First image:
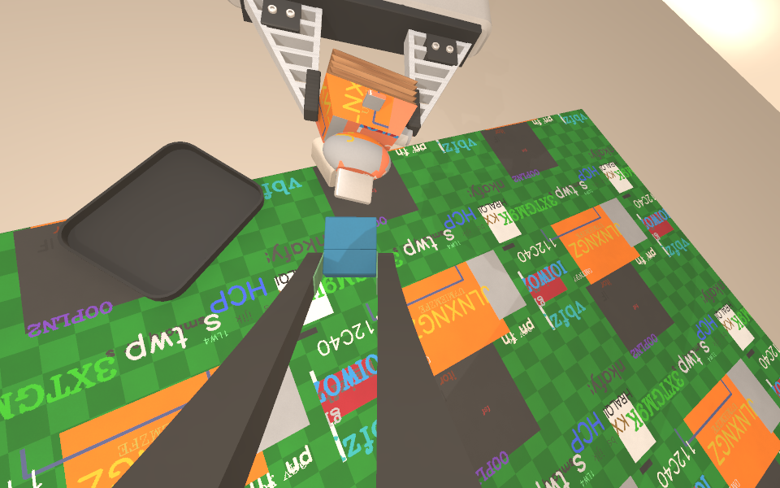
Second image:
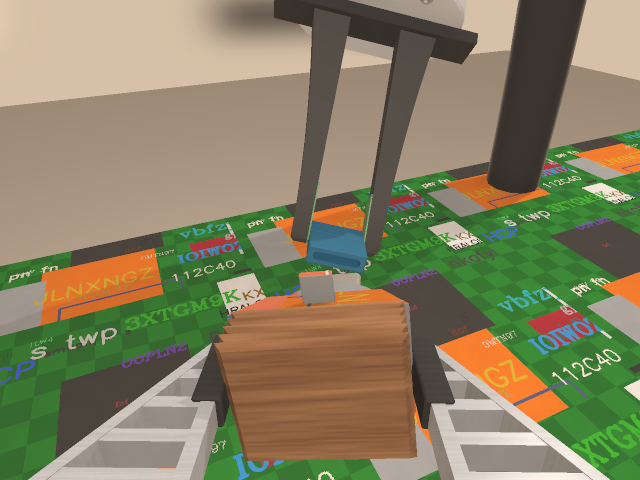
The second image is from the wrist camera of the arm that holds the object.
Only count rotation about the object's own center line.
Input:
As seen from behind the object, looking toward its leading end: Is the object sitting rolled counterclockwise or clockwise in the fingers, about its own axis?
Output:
Counterclockwise
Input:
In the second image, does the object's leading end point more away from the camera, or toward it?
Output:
Away
